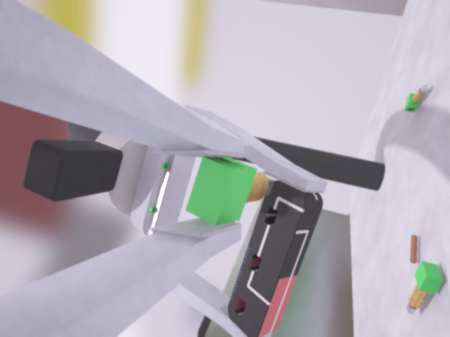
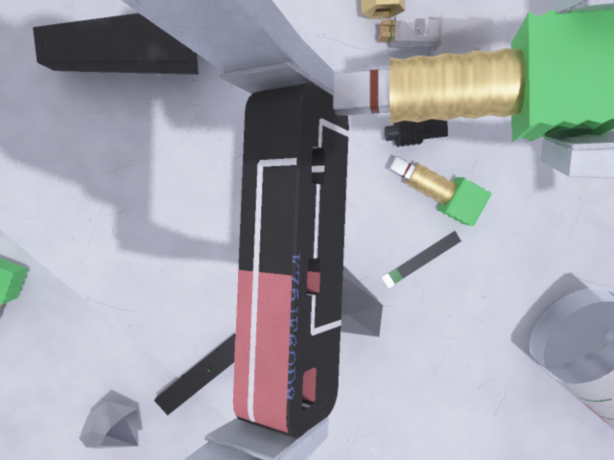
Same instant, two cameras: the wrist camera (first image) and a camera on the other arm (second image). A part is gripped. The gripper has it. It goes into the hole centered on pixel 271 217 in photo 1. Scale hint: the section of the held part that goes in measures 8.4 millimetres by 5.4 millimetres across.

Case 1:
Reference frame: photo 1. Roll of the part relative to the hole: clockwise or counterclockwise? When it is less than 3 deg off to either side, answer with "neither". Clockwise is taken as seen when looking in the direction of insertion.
neither

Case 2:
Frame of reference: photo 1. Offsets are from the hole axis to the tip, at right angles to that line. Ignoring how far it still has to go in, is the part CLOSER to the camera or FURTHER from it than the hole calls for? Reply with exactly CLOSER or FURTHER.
CLOSER

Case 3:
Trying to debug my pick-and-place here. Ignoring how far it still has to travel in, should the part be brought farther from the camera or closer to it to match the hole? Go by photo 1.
Farther

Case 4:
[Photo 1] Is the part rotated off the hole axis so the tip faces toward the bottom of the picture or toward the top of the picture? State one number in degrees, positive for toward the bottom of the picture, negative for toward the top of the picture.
-5

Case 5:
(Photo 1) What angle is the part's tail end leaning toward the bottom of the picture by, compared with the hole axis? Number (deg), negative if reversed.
5

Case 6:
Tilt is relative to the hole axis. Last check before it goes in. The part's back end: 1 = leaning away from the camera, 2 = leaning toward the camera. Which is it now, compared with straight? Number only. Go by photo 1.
2

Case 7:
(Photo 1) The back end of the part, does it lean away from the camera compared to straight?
No

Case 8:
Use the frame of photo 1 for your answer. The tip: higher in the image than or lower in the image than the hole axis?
higher

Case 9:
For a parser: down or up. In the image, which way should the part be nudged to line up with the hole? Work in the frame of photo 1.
down

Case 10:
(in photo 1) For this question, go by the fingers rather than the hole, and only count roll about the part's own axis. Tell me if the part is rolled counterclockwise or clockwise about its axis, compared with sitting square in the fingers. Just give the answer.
clockwise
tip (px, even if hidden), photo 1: [267, 186]
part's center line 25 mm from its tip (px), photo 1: [246, 187]
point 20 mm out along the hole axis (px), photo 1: [244, 217]
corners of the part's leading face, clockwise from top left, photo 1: [265, 176], [274, 180], [269, 195], [260, 191]
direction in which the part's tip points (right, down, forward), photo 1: [0.47, 0.02, 0.88]
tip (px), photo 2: [334, 94]
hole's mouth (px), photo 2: [318, 165]
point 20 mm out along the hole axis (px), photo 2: [399, 161]
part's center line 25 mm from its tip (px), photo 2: [451, 86]
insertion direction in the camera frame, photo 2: [-0.85, -0.03, 0.52]
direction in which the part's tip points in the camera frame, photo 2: [-0.98, 0.01, 0.21]
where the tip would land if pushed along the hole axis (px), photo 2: [312, 97]
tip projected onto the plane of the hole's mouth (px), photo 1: [274, 186]

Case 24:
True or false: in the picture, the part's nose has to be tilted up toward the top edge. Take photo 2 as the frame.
False

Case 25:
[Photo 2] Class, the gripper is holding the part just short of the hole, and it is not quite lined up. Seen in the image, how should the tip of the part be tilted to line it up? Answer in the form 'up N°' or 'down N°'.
down 2°

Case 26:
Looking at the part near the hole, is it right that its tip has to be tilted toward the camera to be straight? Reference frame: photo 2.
No

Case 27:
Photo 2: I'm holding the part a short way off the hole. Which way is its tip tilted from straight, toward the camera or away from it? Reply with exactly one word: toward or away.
toward
